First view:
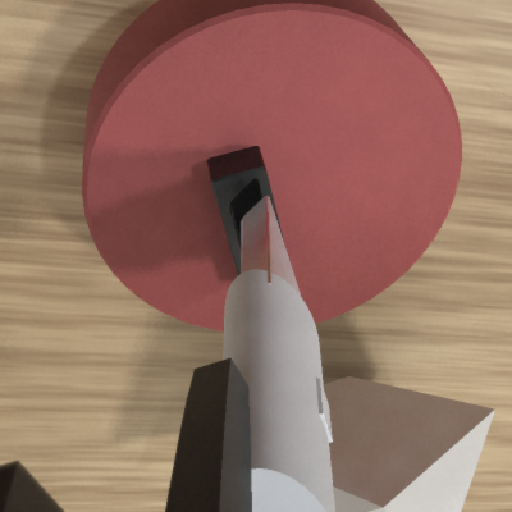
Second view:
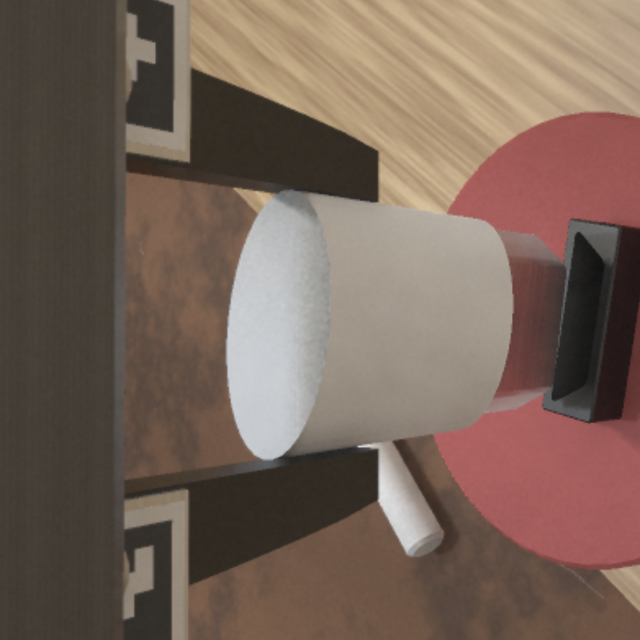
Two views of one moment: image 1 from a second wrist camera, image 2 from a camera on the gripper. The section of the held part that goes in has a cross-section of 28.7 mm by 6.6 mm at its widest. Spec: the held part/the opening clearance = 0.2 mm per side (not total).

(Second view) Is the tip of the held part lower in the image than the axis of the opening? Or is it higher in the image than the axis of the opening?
lower
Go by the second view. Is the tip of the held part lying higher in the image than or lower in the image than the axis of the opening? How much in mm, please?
0.8 mm lower
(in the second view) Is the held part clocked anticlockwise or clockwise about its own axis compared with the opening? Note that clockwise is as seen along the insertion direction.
anticlockwise
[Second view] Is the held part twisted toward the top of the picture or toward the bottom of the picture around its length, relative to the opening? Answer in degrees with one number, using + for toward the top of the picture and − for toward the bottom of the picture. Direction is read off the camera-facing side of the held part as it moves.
3
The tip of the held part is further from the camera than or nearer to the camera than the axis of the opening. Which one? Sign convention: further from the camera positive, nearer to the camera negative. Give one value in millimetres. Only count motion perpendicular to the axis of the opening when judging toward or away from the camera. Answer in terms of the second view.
2.3
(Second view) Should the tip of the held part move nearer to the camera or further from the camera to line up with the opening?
nearer
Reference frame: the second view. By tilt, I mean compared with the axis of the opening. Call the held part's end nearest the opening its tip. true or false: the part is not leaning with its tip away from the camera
false
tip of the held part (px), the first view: (270, 252)
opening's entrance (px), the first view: (256, 240)
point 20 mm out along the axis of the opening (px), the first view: (272, 305)
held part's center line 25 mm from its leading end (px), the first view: (273, 349)
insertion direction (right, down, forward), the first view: [-0.17, -0.46, 0.87]
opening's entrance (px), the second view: (579, 320)
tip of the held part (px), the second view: (543, 324)
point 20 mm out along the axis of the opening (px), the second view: (498, 319)
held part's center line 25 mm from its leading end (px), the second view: (453, 324)
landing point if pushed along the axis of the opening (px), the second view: (568, 324)
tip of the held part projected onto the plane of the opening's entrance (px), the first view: (265, 233)
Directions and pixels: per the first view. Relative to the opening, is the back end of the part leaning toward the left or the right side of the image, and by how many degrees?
Toward the left side, 9 degrees
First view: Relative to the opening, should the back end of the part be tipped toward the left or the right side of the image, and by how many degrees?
Toward the right side, 9 degrees
